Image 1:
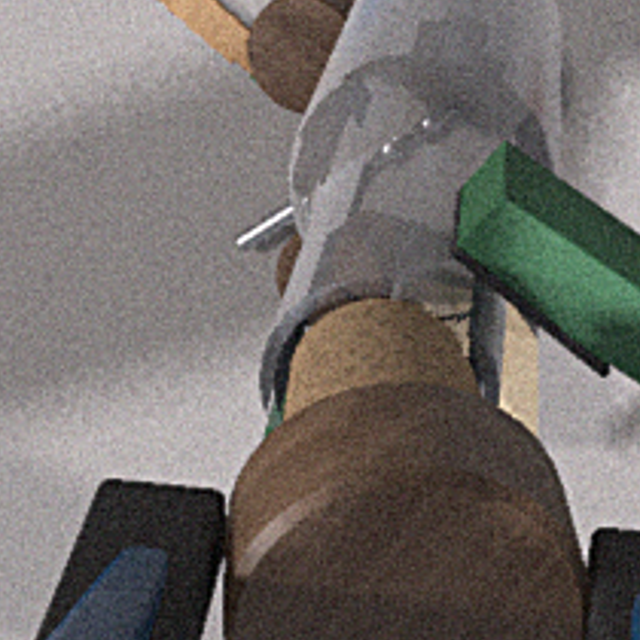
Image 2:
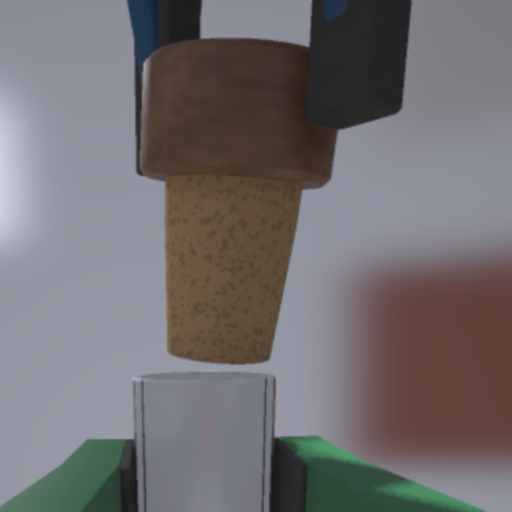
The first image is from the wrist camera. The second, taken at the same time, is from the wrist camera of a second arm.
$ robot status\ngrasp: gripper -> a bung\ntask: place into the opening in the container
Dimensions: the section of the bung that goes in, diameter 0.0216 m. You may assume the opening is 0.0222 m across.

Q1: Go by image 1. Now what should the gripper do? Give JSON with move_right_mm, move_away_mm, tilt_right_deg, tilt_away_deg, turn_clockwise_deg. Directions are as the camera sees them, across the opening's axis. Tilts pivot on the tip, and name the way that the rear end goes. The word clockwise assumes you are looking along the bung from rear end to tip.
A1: {"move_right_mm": 0.2, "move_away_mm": 3.3, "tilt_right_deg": -9, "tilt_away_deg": 0, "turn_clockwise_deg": 0}
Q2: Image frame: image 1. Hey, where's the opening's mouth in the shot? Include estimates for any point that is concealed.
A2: [379, 391]
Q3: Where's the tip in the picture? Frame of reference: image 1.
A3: [380, 379]
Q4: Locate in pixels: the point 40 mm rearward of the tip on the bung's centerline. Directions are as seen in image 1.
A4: [408, 608]
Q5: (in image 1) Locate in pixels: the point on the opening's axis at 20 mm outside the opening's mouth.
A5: [358, 485]
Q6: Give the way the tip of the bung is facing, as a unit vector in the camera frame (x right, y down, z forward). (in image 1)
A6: [-0.17, -0.53, 0.83]
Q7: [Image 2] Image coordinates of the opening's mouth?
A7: [203, 375]
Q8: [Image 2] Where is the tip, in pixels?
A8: [218, 353]
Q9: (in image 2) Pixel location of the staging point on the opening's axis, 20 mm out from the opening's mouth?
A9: [203, 255]
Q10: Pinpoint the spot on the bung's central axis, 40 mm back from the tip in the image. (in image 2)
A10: [241, 90]
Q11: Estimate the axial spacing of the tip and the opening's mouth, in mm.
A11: 3.6 mm
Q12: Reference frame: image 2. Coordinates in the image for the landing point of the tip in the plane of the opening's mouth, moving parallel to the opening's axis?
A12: [218, 374]
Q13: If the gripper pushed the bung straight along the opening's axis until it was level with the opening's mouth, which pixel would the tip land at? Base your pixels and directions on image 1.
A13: [383, 364]
